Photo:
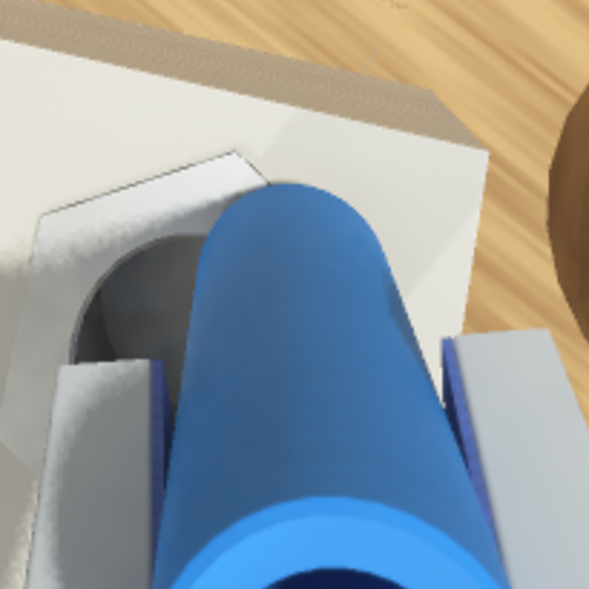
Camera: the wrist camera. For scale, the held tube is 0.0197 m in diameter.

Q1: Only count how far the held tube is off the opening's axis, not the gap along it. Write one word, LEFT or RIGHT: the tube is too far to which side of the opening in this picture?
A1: RIGHT
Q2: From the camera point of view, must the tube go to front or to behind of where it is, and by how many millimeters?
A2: To behind, 9.0 mm
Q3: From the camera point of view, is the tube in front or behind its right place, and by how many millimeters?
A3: In front, 9.0 mm
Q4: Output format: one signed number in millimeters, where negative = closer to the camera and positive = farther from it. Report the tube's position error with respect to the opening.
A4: -9.0
